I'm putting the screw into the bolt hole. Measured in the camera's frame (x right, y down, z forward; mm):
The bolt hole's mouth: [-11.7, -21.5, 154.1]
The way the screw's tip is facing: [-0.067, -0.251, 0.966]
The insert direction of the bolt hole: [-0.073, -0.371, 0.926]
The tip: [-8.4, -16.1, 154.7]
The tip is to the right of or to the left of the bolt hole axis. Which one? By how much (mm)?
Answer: Right, 3.2 mm

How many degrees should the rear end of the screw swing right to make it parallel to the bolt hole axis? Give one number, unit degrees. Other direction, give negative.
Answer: 0

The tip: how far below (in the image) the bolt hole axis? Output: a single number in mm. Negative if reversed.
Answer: +5.2

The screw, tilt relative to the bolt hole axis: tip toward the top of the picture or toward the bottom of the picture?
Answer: Down
